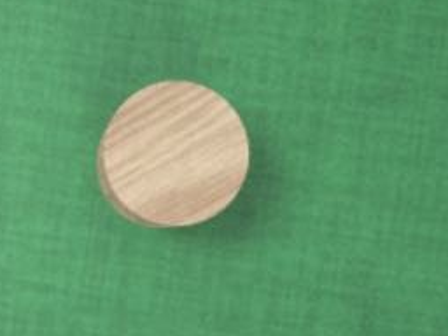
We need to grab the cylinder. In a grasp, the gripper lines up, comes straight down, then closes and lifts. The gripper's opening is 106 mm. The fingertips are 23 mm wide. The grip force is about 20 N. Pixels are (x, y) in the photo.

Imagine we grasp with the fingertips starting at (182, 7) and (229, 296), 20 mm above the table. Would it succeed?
Yes
